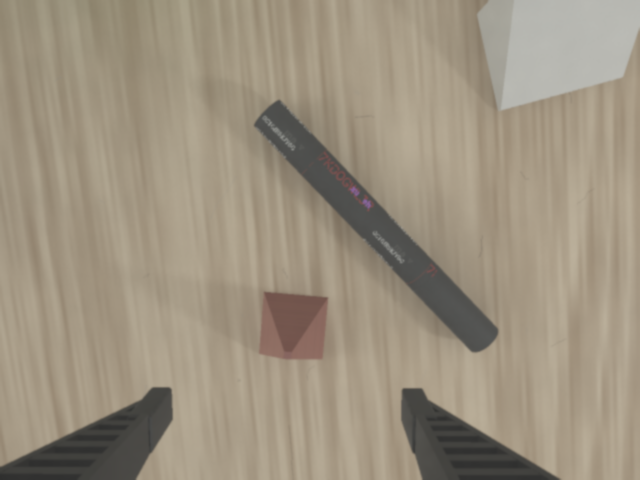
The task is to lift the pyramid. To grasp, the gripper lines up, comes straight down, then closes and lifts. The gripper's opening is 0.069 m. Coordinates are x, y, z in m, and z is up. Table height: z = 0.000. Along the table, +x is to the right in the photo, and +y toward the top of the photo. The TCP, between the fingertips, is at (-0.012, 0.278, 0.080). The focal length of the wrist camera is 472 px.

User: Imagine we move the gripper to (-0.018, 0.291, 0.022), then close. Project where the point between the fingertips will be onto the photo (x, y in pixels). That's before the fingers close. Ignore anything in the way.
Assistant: (282, 311)

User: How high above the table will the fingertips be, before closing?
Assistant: 0.022 m

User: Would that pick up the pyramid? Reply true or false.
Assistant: false

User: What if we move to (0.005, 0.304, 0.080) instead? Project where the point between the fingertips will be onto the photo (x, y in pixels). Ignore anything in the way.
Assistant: (343, 319)

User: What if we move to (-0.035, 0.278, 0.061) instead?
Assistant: (226, 378)

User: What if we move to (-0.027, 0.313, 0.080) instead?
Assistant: (237, 291)

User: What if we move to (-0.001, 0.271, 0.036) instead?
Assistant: (323, 369)

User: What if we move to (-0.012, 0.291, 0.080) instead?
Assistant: (286, 362)

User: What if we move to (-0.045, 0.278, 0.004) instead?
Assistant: (228, 328)
